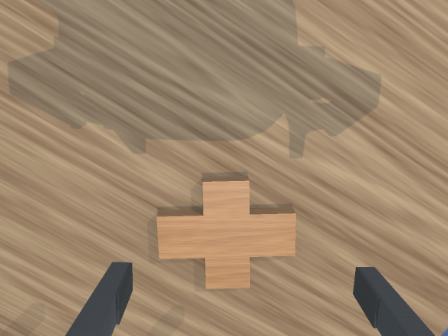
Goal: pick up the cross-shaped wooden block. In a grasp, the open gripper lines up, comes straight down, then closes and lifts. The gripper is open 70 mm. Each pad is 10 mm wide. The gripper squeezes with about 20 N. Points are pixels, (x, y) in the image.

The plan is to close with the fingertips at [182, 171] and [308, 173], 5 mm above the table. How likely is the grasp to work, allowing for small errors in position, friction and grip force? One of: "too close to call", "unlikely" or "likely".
unlikely
